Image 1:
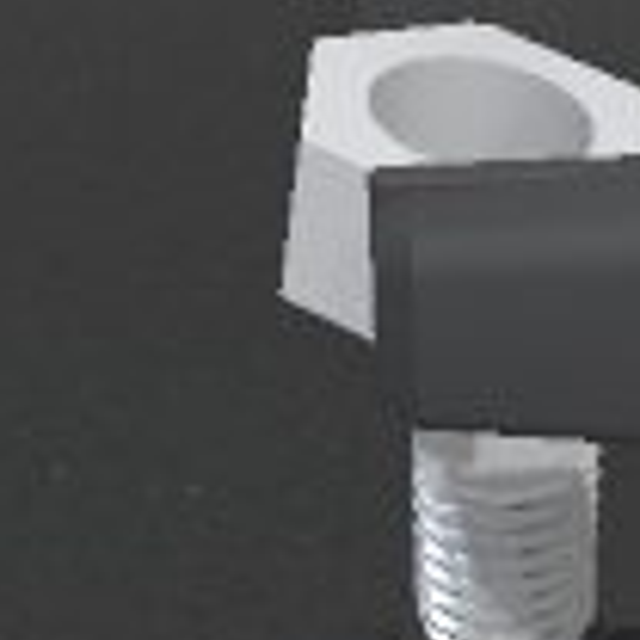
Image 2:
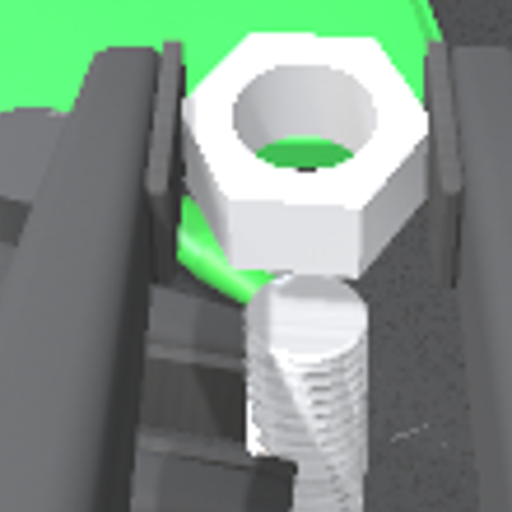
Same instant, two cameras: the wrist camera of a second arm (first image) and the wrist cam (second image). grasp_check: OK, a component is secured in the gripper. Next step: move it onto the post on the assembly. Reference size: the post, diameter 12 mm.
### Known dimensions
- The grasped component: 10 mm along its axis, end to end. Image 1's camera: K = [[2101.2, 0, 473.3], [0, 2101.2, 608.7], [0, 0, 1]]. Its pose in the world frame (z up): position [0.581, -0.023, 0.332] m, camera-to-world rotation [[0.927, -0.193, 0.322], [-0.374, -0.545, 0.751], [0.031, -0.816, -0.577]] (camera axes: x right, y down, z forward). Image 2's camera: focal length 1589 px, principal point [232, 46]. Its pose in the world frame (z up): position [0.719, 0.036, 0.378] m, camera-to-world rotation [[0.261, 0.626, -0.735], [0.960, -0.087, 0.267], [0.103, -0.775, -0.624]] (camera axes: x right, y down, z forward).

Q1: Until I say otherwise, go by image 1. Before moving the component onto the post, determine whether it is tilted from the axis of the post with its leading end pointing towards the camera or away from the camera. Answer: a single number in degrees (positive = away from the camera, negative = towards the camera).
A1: -1

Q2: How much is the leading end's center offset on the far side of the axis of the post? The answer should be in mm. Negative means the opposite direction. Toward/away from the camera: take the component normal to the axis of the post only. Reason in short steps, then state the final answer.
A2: Image 1: leading end at [452, 270], post at [504, 436]
Image 2: leading end at [304, 189], post at [306, 313]
Let g be the gap along the axis, d the offset away from image 1's camera, and s the offset to the right in image 1
s ≈ -3.0 mm
In image 1 it looks 9.6 mm out along the axis: 0.78 g + 0.62 d + 0.01 s = 9.6
In image 2 it looks -0.2 mm across the axis (right is positive): 1.0 d - 0.07 s = -0.2
Solving: g = 12.7 mm, d = -0.4 mm
Answer: -0.4

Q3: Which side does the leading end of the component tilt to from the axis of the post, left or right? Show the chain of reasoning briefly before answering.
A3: Leading end at [452, 270]
10 mm back along its center line: [481, 117]
If it were straight, that would be at [448, 116]
The difference has a component of 32.8 px right
At about 18.24 px/mm, that's 32.8 / 18.24 = 1.8 mm
Its tail end leans asin(1.8 / 10) = 10° that way, so its leading end points left
Answer: left

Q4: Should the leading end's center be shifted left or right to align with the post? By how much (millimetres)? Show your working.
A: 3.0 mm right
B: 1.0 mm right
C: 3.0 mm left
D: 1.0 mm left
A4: Leading end at [452, 270], post at [504, 436]
Gap along the axis ≈ 12.6 mm
Pushed straight on, it lands at [456, 441]
Its miss has a component of 48.7 px left
Scale that way ≈ 16.08 px/mm
Offset = 48.7 / 16.08 = 3.0 mm
Answer: A
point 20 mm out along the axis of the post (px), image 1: [503, 153]
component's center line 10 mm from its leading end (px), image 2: [304, 116]
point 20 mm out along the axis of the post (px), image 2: [306, 147]
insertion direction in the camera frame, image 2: [0.03, 0.81, 0.58]
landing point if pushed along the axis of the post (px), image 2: [304, 290]
